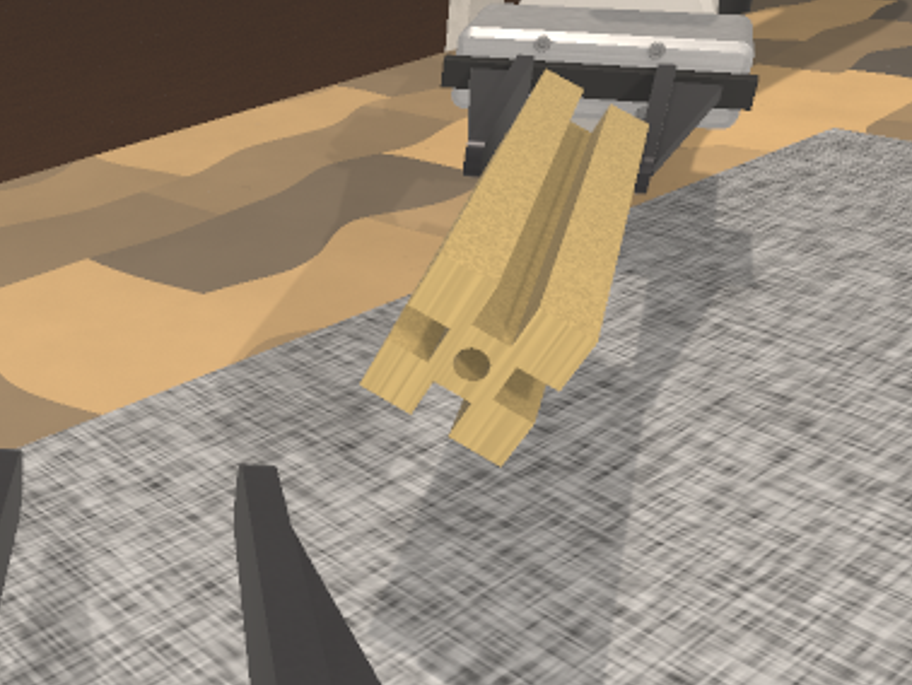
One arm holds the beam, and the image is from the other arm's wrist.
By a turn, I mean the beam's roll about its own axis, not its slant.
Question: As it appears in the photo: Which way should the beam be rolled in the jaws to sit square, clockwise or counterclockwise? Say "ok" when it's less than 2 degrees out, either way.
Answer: counterclockwise

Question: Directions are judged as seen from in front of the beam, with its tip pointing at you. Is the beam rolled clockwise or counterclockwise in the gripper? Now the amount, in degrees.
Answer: 24 degrees clockwise

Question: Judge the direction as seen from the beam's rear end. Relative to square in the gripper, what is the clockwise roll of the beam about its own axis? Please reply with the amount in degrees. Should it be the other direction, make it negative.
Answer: -24
